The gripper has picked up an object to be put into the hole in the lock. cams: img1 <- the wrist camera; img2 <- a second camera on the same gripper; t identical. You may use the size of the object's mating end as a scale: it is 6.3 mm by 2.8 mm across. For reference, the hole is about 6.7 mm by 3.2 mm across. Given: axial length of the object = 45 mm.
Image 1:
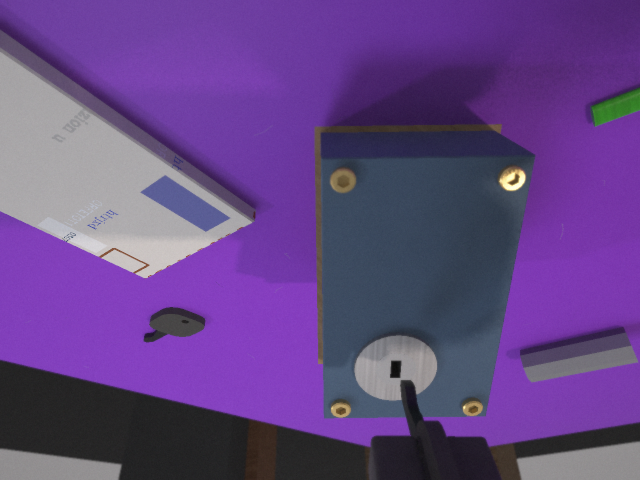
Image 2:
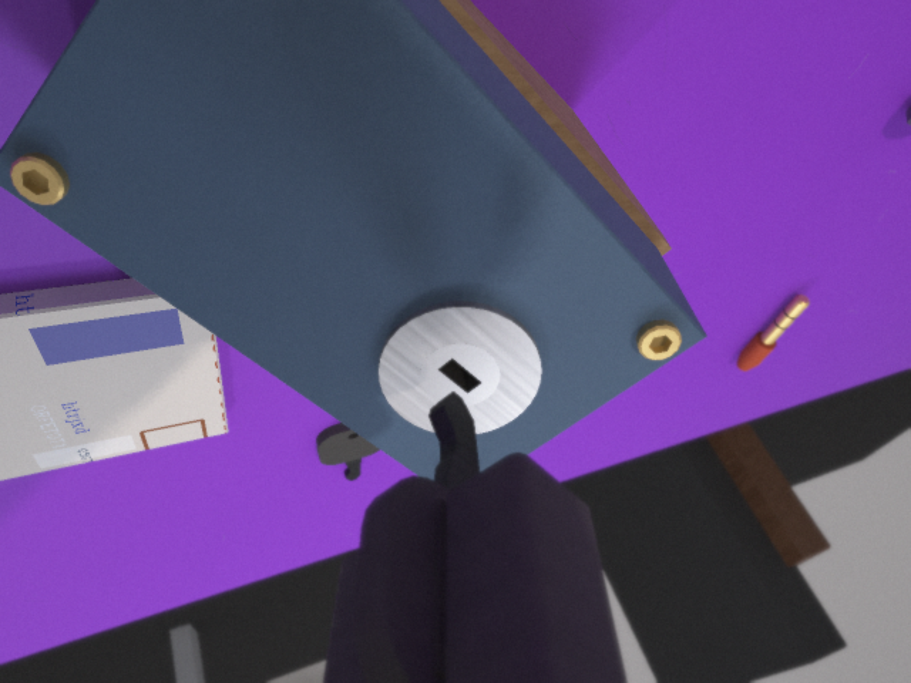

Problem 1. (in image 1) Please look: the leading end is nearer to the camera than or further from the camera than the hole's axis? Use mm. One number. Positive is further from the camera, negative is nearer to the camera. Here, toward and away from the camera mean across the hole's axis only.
-2.9
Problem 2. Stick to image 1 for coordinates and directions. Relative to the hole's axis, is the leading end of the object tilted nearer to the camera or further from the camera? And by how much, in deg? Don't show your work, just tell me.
2° nearer
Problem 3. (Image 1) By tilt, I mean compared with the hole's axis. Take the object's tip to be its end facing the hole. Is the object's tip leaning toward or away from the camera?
It's leaning toward the camera.
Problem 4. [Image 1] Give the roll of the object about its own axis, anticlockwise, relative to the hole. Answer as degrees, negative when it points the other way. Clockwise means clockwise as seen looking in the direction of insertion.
-2
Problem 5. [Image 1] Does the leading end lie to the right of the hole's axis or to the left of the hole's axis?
right
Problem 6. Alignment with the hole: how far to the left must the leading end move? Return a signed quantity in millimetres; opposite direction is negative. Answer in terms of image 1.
1.9
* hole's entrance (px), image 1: (395, 369)
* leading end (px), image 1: (405, 382)
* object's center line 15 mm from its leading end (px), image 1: (417, 425)
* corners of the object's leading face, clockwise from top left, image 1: (400, 380), (410, 380), (409, 385), (400, 385)
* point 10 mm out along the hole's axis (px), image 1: (401, 393)
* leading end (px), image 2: (450, 399)
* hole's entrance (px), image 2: (460, 376)
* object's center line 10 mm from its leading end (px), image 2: (453, 450)
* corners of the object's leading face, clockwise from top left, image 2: (438, 401), (453, 390), (462, 398), (447, 408)
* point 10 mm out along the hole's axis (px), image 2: (461, 419)
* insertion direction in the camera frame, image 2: [-0.01, -0.58, 0.82]
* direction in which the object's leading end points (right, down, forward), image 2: [-0.05, -0.58, 0.81]
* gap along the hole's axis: 9.3 mm
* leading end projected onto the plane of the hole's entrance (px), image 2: (450, 360)
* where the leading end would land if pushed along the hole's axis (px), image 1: (400, 360)
